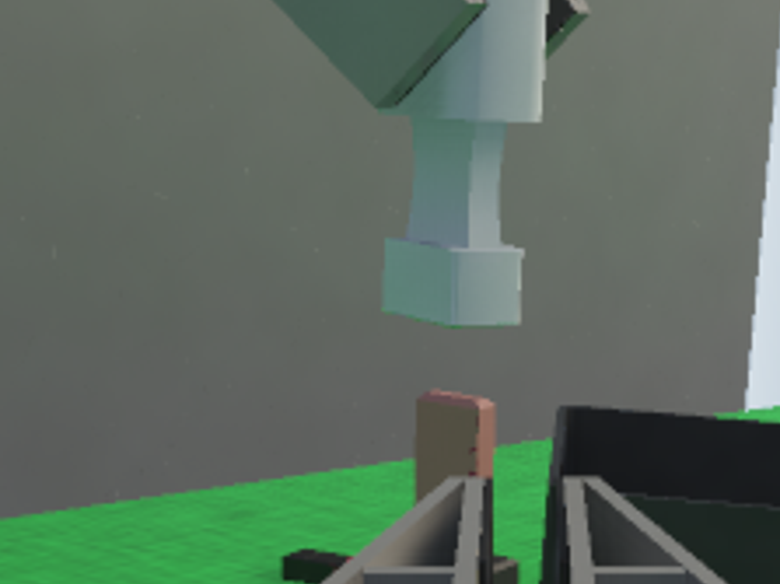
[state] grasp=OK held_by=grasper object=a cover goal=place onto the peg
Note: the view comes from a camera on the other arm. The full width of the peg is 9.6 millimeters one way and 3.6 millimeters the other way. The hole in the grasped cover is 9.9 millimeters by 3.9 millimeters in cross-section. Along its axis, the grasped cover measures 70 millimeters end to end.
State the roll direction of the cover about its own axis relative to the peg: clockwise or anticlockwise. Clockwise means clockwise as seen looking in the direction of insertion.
Clockwise
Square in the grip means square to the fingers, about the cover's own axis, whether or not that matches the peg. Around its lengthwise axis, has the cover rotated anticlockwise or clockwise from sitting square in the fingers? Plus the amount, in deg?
20.5° clockwise
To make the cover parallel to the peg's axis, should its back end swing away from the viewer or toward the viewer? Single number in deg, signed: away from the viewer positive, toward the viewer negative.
-1.3
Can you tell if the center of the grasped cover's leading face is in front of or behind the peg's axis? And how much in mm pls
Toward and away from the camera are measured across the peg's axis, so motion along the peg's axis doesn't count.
Can't tell exactly from this view: somewhere between 7.0 mm in front and 3.0 mm behind. I'd look again from closer, or from another side.
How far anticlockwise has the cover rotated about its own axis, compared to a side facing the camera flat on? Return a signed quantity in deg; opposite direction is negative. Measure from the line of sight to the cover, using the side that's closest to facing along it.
34.1
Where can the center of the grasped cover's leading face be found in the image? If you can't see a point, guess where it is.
[449, 318]
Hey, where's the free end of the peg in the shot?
[455, 395]
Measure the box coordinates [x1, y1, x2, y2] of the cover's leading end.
[379, 309, 520, 328]
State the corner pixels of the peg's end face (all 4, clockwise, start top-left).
[426, 391], [435, 389], [485, 398], [477, 400]
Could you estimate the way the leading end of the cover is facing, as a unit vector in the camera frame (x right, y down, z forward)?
[-0.05, 0.99, 0.14]
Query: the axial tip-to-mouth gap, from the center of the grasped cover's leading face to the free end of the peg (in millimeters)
9.9
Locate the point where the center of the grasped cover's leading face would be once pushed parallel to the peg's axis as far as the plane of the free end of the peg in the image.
[447, 397]
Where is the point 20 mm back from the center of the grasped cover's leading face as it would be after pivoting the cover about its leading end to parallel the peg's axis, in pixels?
[453, 155]
